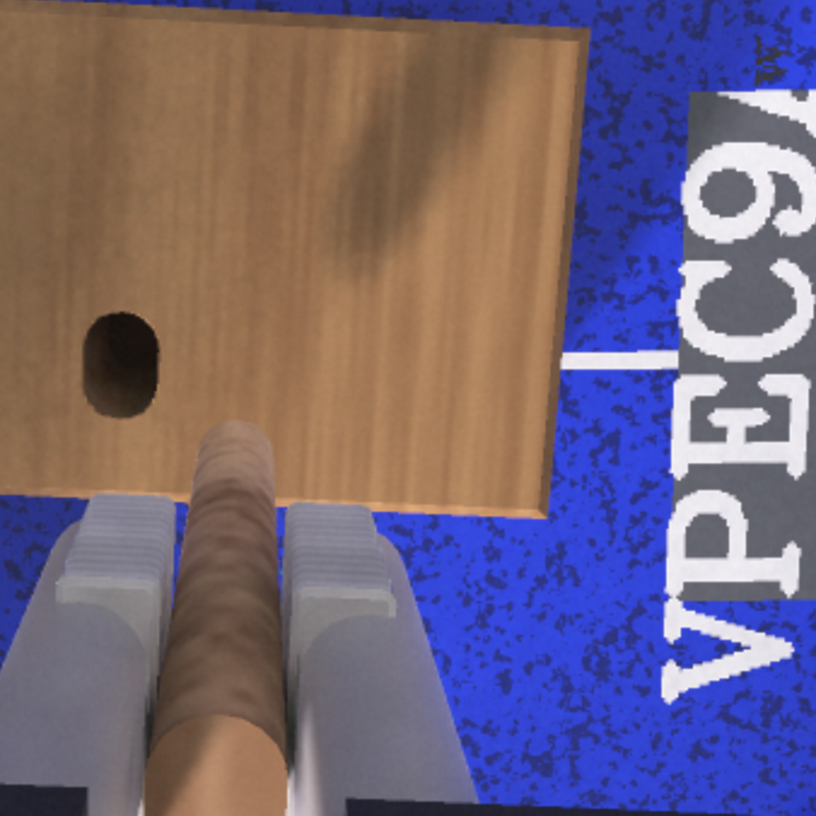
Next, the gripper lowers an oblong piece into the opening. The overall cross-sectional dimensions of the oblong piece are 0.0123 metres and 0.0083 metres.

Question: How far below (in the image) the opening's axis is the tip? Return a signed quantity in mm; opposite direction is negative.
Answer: 9.4
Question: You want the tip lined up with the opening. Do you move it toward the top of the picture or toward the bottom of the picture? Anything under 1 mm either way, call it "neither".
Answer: Up
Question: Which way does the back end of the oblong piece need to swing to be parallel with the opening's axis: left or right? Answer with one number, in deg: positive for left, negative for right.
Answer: -0.2
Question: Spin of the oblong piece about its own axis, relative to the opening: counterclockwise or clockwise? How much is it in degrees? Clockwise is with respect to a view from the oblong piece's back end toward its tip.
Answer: 0.0°
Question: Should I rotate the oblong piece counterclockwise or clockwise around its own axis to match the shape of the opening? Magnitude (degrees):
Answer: 0.0°
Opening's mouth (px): (120, 365)
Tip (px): (234, 475)
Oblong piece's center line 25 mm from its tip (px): (230, 550)
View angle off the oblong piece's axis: 15.8°
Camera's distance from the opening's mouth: 16.6 cm
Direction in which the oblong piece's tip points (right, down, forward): [-0.01, -0.17, 0.98]
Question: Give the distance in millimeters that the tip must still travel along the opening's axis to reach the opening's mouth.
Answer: Unclear from nearly end-on: roughly 0 to 16 mm. A look from the side would help.
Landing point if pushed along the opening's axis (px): (235, 443)
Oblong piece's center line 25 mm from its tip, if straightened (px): (231, 550)
